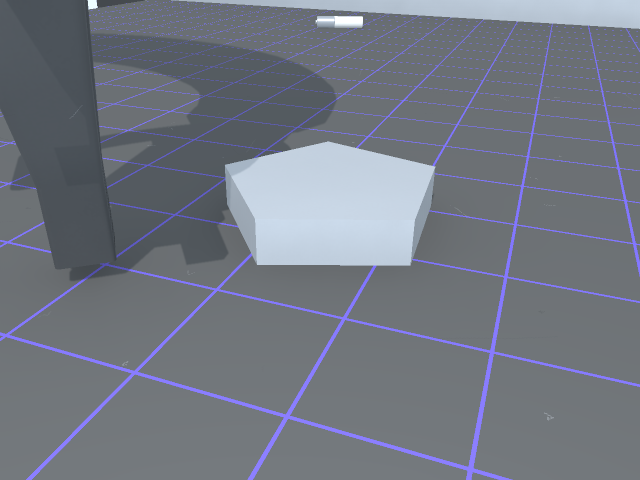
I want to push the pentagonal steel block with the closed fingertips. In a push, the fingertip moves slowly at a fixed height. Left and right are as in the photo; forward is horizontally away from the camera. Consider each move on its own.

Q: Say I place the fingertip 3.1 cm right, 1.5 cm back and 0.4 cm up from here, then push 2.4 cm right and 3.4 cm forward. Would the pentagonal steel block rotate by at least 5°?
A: No.

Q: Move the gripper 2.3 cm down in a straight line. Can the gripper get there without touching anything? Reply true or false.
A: false

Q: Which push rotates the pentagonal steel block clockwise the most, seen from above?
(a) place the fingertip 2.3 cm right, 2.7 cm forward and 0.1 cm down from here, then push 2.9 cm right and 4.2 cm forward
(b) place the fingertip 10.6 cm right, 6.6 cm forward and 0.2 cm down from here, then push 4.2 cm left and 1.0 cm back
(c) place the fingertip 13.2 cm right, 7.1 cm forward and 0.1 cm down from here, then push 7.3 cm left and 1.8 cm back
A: (a)
